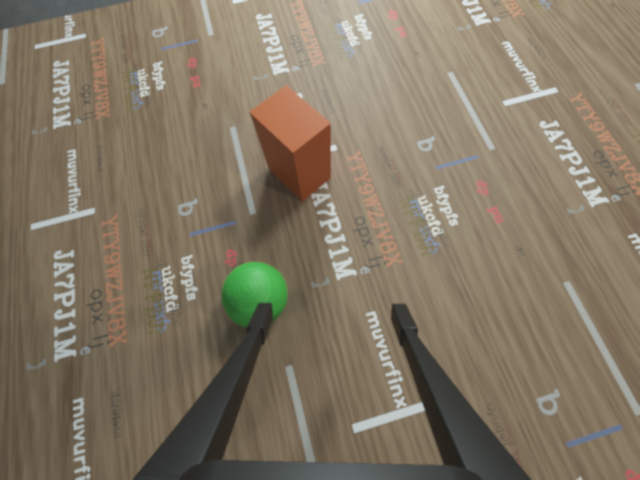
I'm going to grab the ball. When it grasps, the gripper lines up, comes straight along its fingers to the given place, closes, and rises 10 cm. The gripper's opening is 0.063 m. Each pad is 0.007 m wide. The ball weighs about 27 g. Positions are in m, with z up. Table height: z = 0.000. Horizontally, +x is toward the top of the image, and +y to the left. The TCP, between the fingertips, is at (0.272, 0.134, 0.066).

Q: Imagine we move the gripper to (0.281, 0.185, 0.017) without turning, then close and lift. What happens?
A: It's held firmly, and lifts cleanly.
